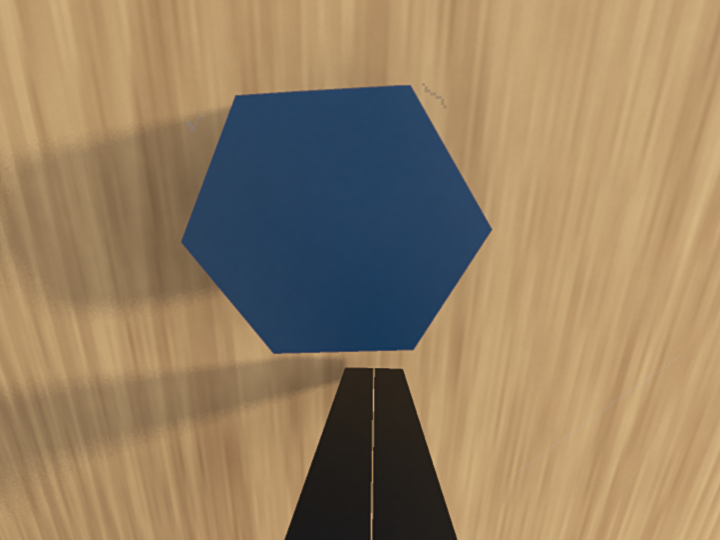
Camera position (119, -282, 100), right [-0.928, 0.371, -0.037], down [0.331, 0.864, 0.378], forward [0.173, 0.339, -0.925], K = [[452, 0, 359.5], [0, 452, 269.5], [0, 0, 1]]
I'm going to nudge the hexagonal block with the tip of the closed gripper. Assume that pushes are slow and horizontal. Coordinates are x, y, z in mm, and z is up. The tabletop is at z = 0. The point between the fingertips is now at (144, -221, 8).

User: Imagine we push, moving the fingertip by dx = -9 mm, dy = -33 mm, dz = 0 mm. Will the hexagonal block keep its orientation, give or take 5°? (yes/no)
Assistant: yes
